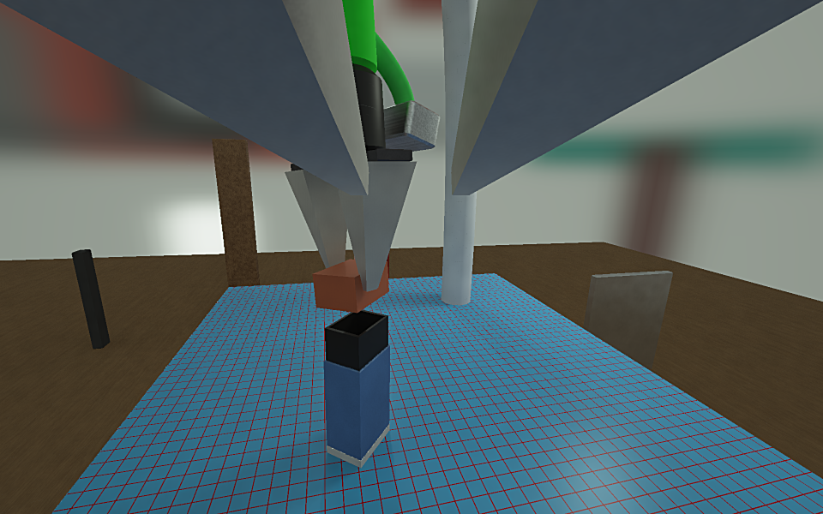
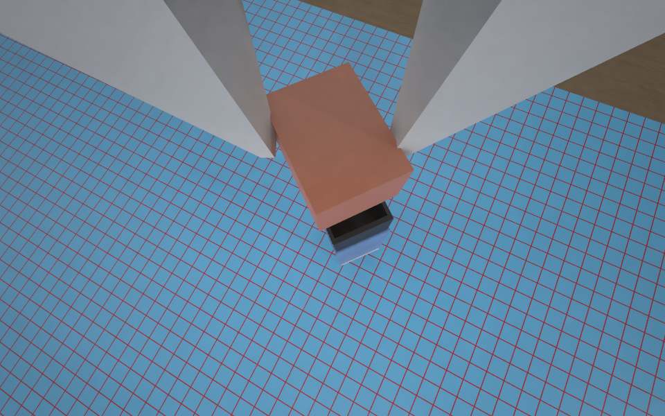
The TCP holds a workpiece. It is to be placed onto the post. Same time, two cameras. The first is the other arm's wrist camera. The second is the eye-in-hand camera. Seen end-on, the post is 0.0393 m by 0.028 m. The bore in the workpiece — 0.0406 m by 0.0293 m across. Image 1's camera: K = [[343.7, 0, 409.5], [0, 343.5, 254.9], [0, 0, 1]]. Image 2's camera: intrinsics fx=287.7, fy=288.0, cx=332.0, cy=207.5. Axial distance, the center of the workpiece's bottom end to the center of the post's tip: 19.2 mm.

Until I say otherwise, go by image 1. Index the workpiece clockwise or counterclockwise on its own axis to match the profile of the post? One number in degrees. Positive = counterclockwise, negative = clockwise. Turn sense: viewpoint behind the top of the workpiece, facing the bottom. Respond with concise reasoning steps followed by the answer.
Across its bottom, its midline runs from (335, 297) to (374, 301)
Matched to the post, that would run from (336, 297) to (374, 302)
So it's rolled about 2° counterclockwise
So: -2
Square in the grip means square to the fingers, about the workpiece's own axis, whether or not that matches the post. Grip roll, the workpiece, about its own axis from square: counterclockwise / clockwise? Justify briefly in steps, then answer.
Across its bottom, its midline runs from (335, 297) to (374, 301)
Square in the fingers, that would run from (343, 294) to (367, 304)
So it's rolled about 26° counterclockwise
So: counterclockwise
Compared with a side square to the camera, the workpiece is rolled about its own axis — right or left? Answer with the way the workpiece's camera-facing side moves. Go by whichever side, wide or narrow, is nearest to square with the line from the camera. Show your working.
Across its bottom, its midline runs from (335, 297) to (374, 301)
Square to the camera, that would run from (331, 301) to (377, 297)
So it's rolled about 34° left
So: left
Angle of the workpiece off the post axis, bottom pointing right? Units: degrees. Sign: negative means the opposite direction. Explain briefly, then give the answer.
Bottom at (354, 299)
20 mm back along its center line: (352, 271)
If it were straight, that would be at (354, 271)
The difference has a component of 1.9 px left
At about 1.5 px/mm, that's 1.9 / 1.5 = 1.3 mm
Its top leans asin(1.3 / 20) = 4° that way, so its bottom points right
So: 4
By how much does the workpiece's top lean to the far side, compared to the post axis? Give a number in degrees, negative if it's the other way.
3
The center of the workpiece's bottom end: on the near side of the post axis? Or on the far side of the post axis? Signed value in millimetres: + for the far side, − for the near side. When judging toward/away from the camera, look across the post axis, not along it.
-5.5
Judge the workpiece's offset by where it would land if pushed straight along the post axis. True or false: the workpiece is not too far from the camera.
True
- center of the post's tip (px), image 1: (357, 321)
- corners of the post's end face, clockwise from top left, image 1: (324, 328), (357, 308), (388, 315), (358, 337)
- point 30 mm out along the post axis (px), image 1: (357, 282)
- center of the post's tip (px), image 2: (344, 191)
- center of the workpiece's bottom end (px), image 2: (333, 164)
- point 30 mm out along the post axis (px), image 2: (341, 163)
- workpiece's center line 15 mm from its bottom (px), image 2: (333, 144)
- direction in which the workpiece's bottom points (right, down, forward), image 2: [0.00, 0.29, 0.96]
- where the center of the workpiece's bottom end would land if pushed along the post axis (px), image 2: (336, 181)
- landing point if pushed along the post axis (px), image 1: (355, 325)
